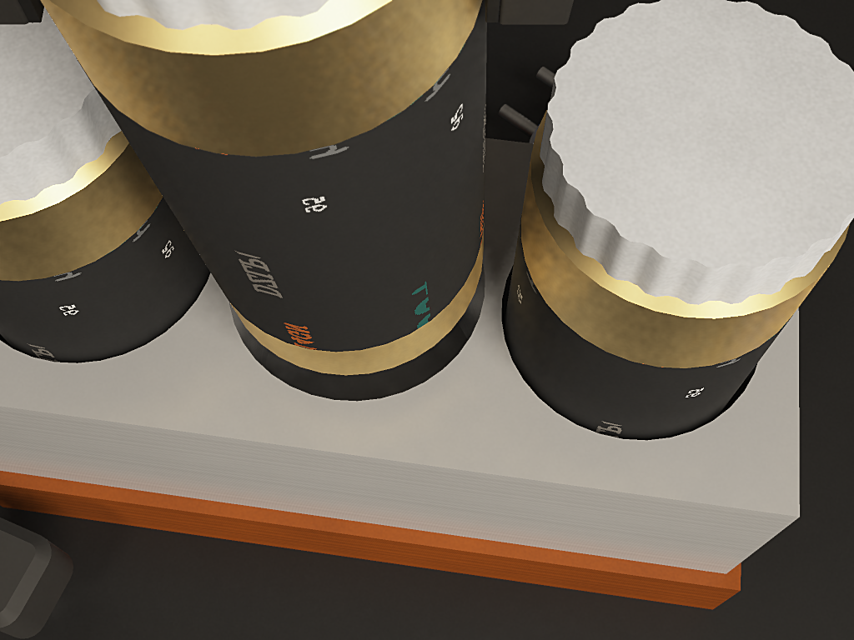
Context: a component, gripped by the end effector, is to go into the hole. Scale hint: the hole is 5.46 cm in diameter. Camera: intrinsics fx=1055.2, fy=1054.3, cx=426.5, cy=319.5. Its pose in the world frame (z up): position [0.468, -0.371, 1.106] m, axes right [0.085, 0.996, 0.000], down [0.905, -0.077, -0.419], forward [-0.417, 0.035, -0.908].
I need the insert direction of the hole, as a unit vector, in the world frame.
[0.00, 0.00, -1.00]
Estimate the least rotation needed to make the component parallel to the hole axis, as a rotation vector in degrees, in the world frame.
[-3, -5, 0]
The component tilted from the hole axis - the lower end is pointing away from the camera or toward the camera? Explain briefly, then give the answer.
If it were straight, the component would be seen about 29° from end-on
It's seen about 24° from end-on
Its rear end leans 29 - 24 = 5° toward the camera, so its lower end points away from the camera
Final answer: Away
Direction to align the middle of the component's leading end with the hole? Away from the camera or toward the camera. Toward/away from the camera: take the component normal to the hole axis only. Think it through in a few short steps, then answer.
Lower end at [353, 253], hole at [357, 280]
Gap along the axis ≈ 13.8 mm
Pushed straight in, it lands at [357, 284]
Its miss has a component of 4.2 px toward the camera
Scale that way ≈ 4.19 px/mm
Offset = 4.2 / 4.19 = 1.0 mm
Final answer: Away
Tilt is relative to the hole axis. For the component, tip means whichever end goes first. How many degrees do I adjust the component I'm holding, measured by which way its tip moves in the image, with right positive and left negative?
-3°
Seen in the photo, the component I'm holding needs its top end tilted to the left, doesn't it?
No
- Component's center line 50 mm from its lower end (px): [318, 126]
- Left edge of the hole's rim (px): [229, 297]
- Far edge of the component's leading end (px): [339, 149]
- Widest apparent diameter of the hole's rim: 256 px
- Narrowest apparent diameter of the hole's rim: 227 px
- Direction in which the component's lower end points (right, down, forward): [0.05, 0.34, 0.94]
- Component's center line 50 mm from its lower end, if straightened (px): [333, 103]
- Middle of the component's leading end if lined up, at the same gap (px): [352, 249]
